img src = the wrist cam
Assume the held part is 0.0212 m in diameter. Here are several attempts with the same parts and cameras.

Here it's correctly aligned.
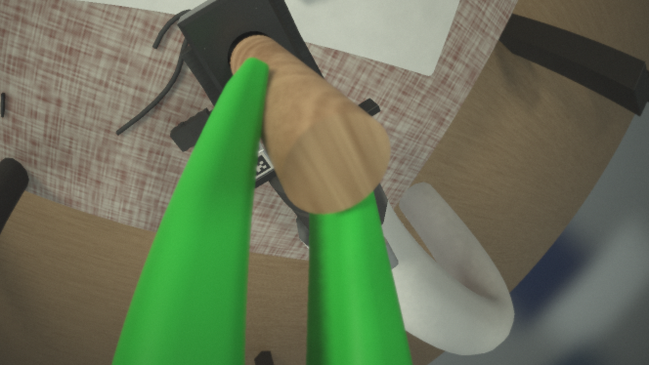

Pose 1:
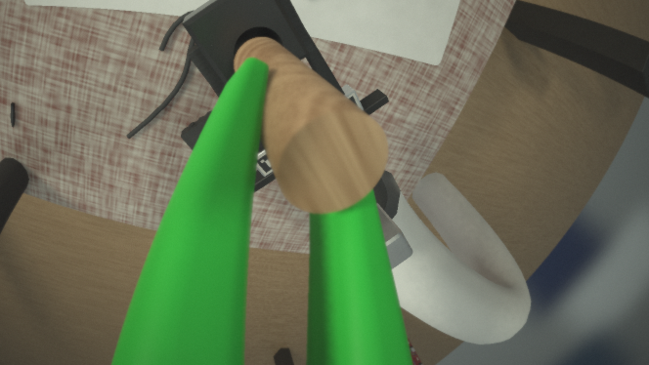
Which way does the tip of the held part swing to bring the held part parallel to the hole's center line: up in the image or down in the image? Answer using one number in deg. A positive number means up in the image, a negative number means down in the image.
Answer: 1

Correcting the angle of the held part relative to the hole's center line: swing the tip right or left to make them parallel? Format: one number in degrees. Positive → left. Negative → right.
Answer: 1

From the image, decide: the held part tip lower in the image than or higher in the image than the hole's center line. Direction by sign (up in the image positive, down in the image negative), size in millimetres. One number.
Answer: -2.4
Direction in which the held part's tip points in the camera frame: [-0.32, -0.40, 0.86]
